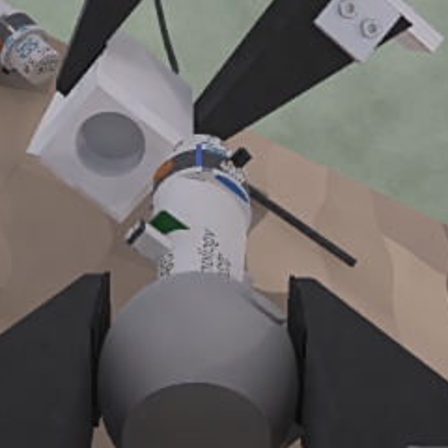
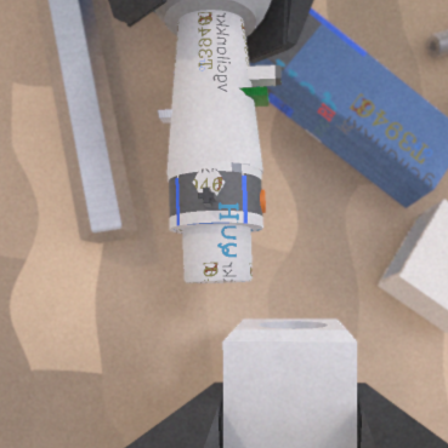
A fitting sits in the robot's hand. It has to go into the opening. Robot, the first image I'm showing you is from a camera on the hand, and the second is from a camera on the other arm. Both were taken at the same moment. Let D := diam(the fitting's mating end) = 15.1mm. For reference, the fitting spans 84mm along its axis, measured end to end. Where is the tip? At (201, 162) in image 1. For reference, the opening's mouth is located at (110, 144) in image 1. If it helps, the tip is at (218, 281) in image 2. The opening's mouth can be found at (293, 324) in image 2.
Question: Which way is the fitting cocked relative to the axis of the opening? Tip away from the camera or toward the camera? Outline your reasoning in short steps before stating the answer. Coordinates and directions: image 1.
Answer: Tip at (201, 162)
50 mm back along its center line: (199, 291)
If it were straight, that would be at (205, 272)
The difference has a component of 19.9 px away from the camera
At about 5.05 px/mm, that's 19.9 / 5.05 = 3.9 mm
Its tail end leans asin(3.9 / 50) = 4° that way, so its tip points toward the camera
Answer: Toward
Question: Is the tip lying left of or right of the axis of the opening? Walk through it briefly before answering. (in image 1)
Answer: Tip at (201, 162), opening at (110, 144)
Gap along the axis ≈ 11.2 mm
Pushed straight in, it lands at (200, 144)
Its miss has a component of 89.9 px right
Scale that way ≈ 4.09 px/mm
Offset = 89.9 / 4.09 = 22.0 mm
Answer: Right
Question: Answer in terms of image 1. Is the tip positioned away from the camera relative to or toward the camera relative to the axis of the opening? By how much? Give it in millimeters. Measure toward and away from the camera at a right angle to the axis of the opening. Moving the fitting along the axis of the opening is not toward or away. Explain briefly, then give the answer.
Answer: Image 1: tip at (201, 162), opening at (110, 144)
Image 2: tip at (218, 281), opening at (293, 324)
Let g be the gap along the axis, d the offset away from image 1's camera, and s the offset to the right in image 1
s ≈ 22.0 mm
In image 1 it looks -1.2 mm out along the axis: 0.37 g + 0.92 d - 0.14 s = -1.2
In image 2 it looks 9.5 mm out along the axis: 0.99 g + 0.1 d - 0.07 s = 9.5
Solving: g = 11.4 mm, d = -2.5 mm
Answer: Toward, 2.5 mm
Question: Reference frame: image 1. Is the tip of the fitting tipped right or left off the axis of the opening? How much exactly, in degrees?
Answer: Right, 1°
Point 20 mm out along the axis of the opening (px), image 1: (101, 177)
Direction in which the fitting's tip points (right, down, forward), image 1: [0.02, -0.39, 0.92]
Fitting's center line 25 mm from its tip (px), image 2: (215, 170)
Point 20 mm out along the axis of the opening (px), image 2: (293, 244)
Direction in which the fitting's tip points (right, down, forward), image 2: [0.03, 1.00, -0.04]
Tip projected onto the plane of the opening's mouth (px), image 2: (218, 332)
